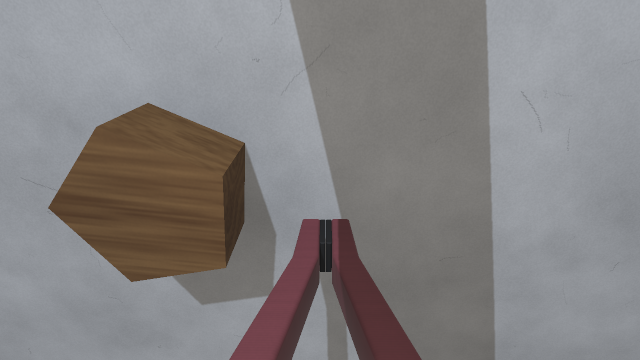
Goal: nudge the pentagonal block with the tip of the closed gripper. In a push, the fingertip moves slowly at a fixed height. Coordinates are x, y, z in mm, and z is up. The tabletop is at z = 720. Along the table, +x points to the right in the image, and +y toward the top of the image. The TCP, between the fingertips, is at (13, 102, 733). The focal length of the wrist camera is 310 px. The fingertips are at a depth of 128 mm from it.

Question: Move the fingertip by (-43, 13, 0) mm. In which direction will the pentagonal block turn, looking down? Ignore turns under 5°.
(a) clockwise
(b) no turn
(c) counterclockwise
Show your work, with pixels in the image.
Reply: The push goes from (325, 233) to (216, 205).
In the image, it goes mostly left.
The center of mass is at (166, 195).
The push's line passes through the center of mass.
Pushing left, through the center of mass, slides it with almost no turn.
Answer: b

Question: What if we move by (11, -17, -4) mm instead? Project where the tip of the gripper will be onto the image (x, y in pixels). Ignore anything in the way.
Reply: (349, 258)

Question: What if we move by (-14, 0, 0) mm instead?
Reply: (291, 233)
